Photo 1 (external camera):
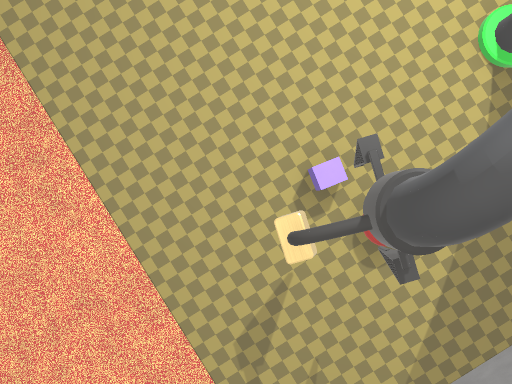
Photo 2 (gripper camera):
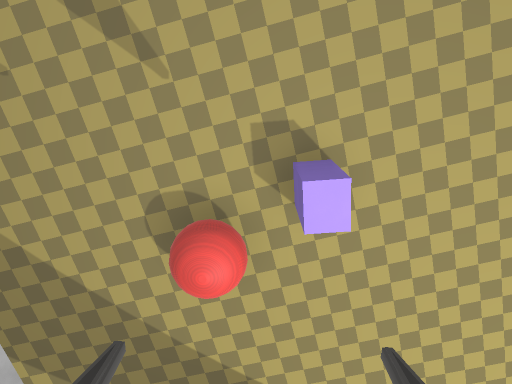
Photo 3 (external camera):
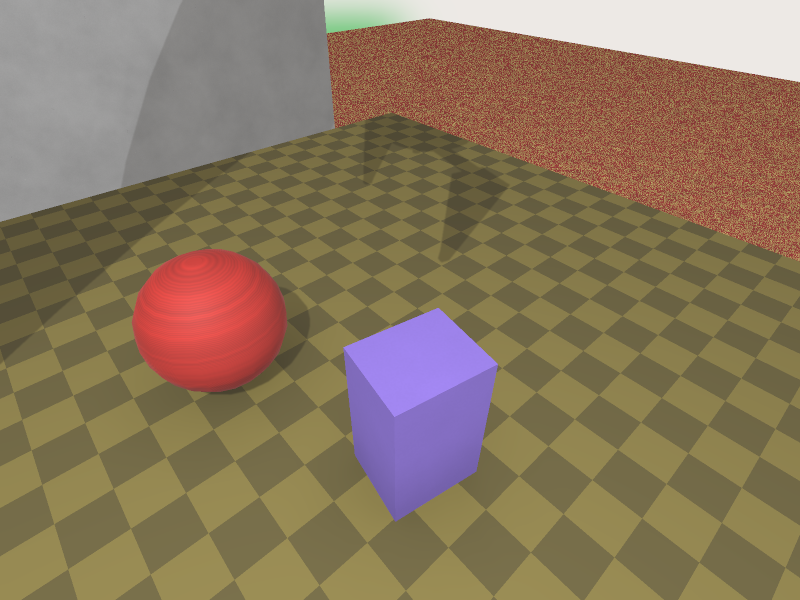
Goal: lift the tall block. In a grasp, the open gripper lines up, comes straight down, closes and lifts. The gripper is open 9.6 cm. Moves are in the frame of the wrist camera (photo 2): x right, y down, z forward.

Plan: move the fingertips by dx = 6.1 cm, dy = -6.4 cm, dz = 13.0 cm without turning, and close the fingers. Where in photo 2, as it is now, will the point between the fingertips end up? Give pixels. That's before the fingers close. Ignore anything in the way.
[333, 184]

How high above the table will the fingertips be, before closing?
4.4 cm

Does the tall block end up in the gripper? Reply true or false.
true
